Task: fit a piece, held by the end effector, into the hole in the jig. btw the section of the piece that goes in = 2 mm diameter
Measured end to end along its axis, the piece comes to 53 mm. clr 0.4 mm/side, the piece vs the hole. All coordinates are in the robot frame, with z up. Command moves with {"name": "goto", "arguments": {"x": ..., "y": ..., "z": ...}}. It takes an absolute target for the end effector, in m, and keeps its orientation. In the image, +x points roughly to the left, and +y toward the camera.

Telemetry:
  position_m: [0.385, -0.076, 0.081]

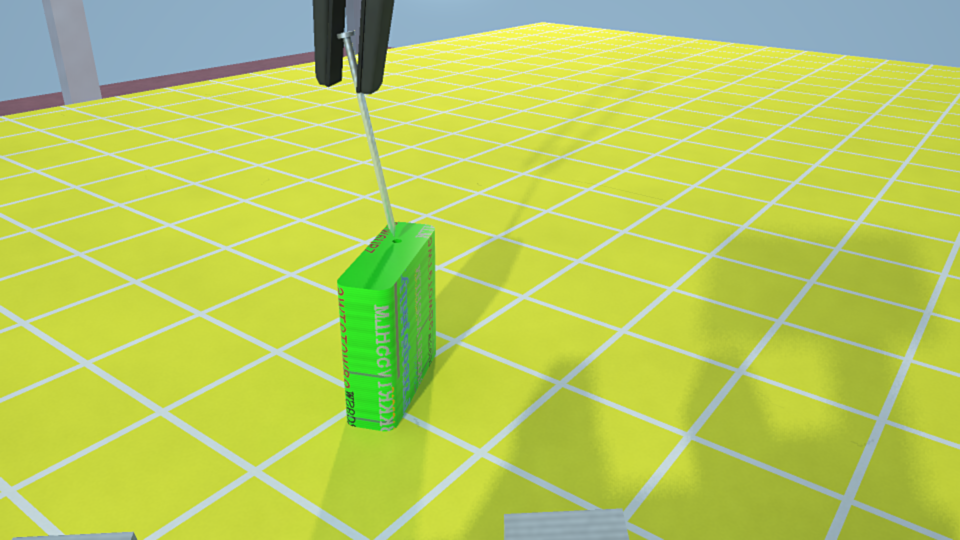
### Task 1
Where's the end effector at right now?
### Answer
[0.385, -0.076, 0.081]
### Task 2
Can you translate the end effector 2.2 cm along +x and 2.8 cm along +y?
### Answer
{"name": "goto", "arguments": {"x": 0.407, "y": -0.048, "z": 0.081}}
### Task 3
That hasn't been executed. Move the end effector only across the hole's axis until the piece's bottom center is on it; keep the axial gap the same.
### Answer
{"name": "goto", "arguments": {"x": 0.384, "y": -0.076, "z": 0.081}}
